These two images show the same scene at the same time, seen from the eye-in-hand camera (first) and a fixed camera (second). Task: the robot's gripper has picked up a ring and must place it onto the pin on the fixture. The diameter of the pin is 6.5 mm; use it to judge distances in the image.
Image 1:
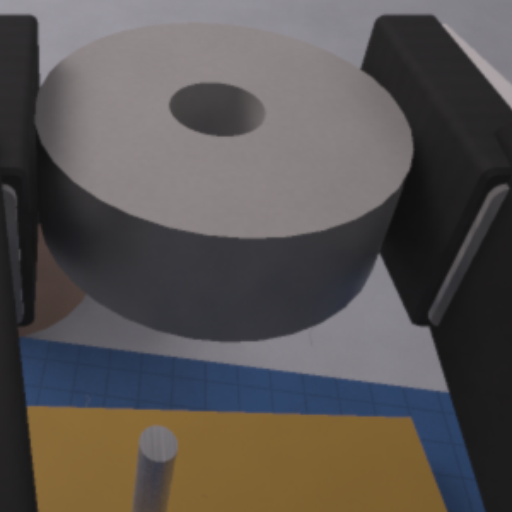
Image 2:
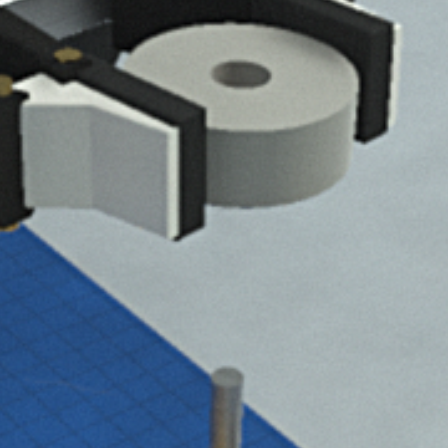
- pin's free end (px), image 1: [158, 443]
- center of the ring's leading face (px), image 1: [202, 207]
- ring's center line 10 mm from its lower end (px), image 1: [211, 144]
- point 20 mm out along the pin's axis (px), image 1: [168, 372]
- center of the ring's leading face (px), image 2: [237, 149]
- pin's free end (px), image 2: [227, 376]
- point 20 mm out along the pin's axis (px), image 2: [230, 292]
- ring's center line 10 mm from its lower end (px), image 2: [239, 100]
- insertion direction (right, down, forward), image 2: [-0.07, 0.87, 0.50]
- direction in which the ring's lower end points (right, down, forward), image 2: [-0.07, 0.87, 0.50]
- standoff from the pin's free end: 52.6 mm
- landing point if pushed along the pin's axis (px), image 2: [227, 384]
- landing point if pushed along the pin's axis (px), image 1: [167, 434]

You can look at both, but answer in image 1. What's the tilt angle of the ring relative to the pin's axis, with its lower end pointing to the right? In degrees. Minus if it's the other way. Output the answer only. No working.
0

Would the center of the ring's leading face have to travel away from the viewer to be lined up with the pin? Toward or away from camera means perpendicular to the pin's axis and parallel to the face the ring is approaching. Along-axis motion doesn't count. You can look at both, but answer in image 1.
no

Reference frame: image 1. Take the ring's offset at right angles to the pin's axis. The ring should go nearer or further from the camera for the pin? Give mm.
Nearer, 2.0 mm.

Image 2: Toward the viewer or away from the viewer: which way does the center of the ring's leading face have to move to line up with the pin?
away

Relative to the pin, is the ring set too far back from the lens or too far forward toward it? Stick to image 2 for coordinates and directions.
Too far forward toward the lens, 2.4 mm.
